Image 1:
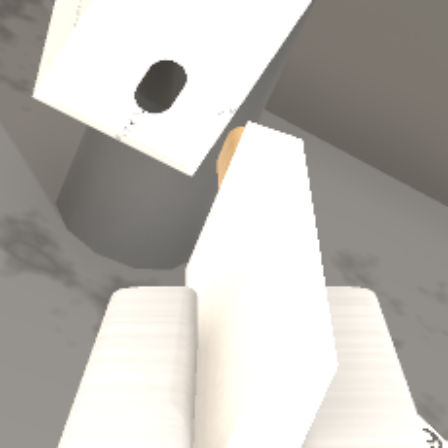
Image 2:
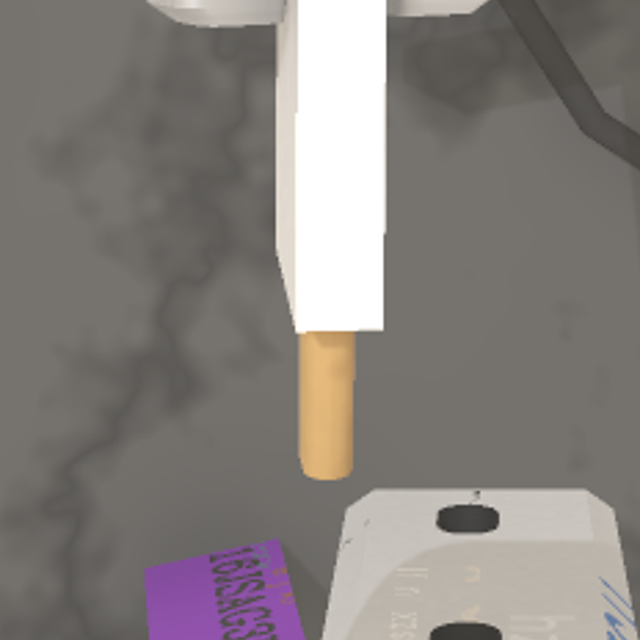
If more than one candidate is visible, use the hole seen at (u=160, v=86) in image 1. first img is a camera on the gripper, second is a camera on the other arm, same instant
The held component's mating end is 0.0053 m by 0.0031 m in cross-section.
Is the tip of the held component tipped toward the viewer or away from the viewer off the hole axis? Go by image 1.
Away
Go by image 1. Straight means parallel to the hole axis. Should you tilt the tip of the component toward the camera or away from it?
toward
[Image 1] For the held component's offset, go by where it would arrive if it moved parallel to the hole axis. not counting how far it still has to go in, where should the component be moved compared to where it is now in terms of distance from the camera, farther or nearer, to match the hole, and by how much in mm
nearer, 4.5 mm
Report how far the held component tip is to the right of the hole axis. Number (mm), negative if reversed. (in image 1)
7.4
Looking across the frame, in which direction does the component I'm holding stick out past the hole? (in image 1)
To the right.
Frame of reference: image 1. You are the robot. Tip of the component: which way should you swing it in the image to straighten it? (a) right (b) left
a
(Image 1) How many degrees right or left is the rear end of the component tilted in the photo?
2.1° right.
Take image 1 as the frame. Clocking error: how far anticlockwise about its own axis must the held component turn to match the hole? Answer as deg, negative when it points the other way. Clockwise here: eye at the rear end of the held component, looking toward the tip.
-9.2
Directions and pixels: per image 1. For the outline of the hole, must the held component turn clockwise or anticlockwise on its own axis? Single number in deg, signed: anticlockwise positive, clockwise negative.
-9.2
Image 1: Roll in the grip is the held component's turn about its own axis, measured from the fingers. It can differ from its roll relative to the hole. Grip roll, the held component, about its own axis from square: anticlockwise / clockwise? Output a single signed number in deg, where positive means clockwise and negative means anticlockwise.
21.2
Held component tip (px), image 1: (237, 151)
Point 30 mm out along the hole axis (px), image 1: (141, 280)
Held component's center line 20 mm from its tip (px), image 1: (247, 252)
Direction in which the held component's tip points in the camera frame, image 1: [-0.06, -0.32, 0.95]
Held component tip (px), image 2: (325, 462)
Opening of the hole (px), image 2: (467, 519)
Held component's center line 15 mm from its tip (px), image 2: (327, 228)
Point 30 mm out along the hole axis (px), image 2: (467, 23)
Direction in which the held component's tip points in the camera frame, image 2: [-0.03, 0.93, 0.37]
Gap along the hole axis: 3.4 mm
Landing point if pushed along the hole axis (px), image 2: (326, 516)
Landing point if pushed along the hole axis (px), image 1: (238, 132)
